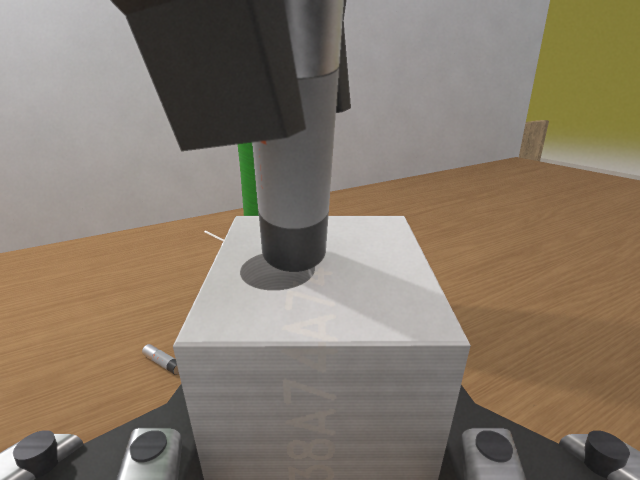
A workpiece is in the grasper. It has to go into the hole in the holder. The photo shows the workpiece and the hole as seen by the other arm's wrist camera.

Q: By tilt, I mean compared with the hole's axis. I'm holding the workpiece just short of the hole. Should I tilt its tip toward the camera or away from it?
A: Toward the camera.
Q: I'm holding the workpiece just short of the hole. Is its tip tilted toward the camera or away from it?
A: Away from the camera.
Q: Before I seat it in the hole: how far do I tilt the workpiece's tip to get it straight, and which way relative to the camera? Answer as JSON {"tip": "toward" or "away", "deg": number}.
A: {"tip": "toward", "deg": 15}
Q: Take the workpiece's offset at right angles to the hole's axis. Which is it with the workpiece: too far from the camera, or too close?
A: Too far from the camera, 3 mm.
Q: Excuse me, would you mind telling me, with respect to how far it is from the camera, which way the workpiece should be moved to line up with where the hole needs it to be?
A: Nearer the camera
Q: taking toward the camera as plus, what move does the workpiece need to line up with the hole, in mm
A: +3 mm
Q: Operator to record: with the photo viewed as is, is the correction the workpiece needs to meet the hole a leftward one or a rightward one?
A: Leftward
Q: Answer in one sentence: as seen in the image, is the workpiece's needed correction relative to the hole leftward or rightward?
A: Its needed correction is leftward.
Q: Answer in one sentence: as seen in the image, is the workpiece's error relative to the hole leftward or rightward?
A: Its error is rightward.
